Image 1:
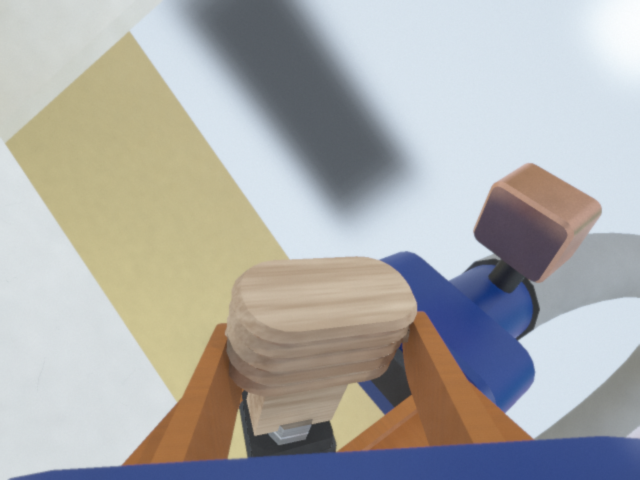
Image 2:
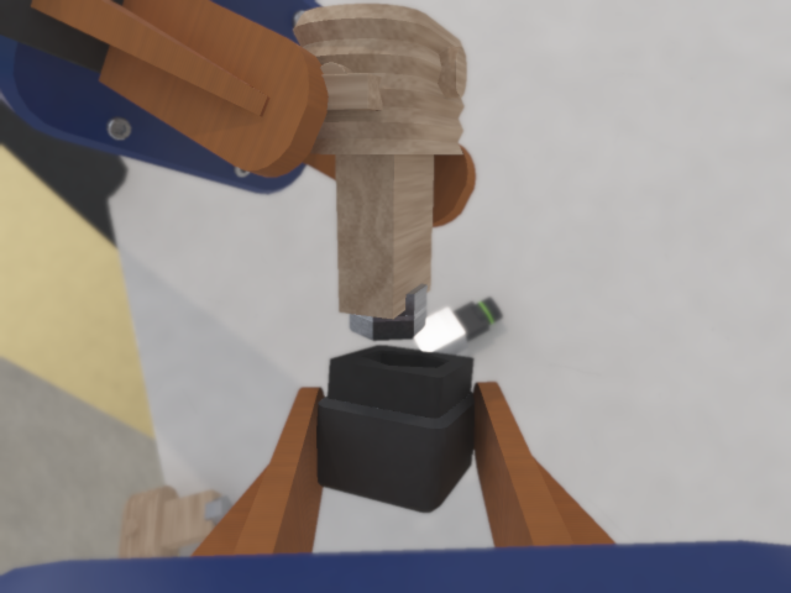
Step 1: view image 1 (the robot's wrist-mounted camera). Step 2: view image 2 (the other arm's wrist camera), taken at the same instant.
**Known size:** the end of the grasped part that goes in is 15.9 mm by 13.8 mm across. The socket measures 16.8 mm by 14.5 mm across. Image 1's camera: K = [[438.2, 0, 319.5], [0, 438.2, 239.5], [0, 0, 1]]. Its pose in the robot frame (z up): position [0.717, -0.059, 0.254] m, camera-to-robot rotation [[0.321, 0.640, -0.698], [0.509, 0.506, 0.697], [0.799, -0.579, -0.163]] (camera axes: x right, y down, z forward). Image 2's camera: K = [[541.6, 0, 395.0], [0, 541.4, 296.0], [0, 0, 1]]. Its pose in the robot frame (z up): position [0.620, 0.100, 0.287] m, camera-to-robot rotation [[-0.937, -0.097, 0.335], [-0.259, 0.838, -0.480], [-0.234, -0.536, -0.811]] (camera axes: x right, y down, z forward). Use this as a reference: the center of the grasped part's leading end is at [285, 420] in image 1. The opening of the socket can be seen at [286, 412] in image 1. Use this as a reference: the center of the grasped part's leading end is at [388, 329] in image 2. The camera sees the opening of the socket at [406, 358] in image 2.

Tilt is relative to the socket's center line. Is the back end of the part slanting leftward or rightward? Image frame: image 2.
It slants leftward.
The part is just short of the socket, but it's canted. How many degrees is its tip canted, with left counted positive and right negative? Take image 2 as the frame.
-4°
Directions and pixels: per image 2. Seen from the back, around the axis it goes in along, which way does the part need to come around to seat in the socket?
Clockwise
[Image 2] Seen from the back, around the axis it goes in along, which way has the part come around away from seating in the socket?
Counterclockwise
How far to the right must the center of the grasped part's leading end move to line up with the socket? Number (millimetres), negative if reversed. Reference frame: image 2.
4.1
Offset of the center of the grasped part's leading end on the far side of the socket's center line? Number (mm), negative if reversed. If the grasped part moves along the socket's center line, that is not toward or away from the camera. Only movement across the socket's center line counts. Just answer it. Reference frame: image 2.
3.1
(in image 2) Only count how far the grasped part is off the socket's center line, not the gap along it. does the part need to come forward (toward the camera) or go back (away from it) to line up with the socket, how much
forward, 3.1 mm
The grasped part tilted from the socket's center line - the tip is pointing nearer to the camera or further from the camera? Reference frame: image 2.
further
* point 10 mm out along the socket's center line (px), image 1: [285, 396]
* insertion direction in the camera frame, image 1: [-0.04, 0.75, 0.66]
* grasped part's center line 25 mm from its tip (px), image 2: [388, 205]
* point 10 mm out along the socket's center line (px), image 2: [410, 308]
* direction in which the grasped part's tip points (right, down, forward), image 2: [-0.01, 0.97, 0.26]
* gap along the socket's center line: 5.0 mm
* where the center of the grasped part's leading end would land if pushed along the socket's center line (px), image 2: [386, 354]
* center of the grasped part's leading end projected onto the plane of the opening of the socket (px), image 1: [285, 428]
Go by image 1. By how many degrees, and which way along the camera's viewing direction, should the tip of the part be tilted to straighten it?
3° away from the camera
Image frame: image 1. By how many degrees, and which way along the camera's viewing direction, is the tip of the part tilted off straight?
3° toward the camera
